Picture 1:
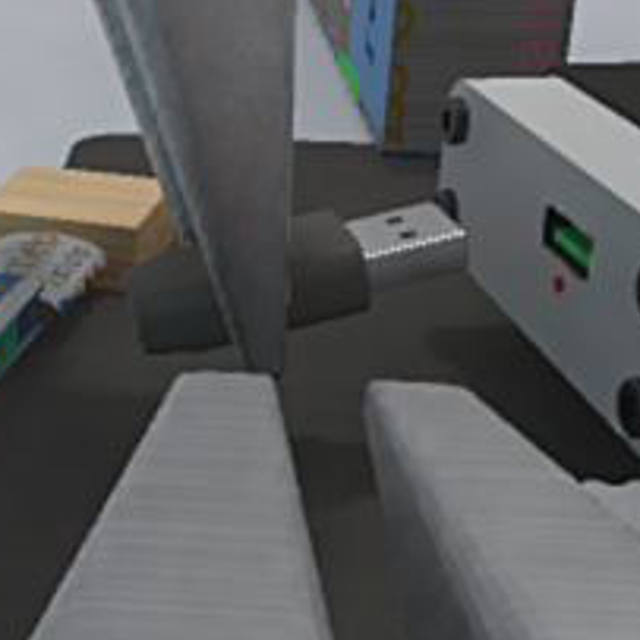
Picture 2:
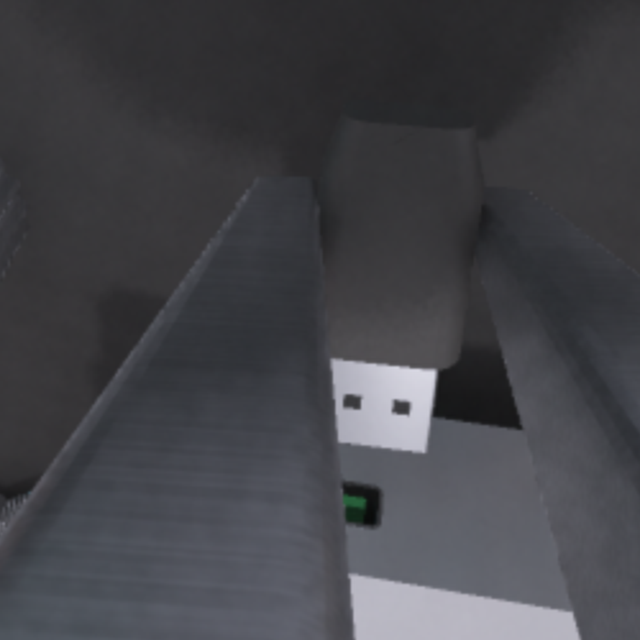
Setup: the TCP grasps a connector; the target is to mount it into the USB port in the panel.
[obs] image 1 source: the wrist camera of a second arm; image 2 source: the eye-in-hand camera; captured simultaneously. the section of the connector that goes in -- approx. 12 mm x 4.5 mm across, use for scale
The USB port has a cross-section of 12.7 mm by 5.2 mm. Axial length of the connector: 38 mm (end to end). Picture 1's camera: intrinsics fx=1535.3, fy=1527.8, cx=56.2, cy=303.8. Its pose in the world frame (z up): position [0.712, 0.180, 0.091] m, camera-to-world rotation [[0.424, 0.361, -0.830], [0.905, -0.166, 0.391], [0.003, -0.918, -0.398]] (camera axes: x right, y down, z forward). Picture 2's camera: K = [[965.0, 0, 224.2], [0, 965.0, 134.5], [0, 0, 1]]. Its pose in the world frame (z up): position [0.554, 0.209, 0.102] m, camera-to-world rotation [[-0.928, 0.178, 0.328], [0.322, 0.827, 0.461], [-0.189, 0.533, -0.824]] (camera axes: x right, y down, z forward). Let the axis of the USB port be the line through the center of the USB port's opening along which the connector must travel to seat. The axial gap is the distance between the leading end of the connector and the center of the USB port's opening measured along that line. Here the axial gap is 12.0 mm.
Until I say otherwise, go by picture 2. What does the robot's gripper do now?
Swing the connector's tail end 13 degrees toward the viewer, pivoting on its leading end. Twist it 3 degrees clockwise, as seen from its tail end. Move the connector 5 mm to the left. Then slide it straight in.

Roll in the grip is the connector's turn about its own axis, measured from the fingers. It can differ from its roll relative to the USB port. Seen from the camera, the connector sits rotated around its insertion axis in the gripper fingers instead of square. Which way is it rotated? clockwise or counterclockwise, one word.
clockwise

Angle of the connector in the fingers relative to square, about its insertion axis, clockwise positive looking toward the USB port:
+4°
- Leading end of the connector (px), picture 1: (451, 233)
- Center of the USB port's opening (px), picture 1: (566, 241)
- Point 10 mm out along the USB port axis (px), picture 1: (482, 244)
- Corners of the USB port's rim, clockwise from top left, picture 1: (547, 201), (593, 239), (587, 283), (542, 242)
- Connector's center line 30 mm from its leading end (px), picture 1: (201, 295)
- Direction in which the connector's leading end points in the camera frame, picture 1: [0.97, -0.24, 0.01]
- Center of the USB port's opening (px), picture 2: (324, 499)
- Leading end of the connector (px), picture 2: (371, 435)
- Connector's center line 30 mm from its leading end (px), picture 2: (399, 190)
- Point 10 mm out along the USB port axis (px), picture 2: (329, 443)
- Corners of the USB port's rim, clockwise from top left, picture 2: (275, 473), (379, 489), (377, 526), (269, 509)
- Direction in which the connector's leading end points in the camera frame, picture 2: [-0.04, 0.94, 0.35]
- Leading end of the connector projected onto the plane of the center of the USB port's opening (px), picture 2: (363, 502)
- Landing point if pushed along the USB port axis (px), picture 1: (550, 230)
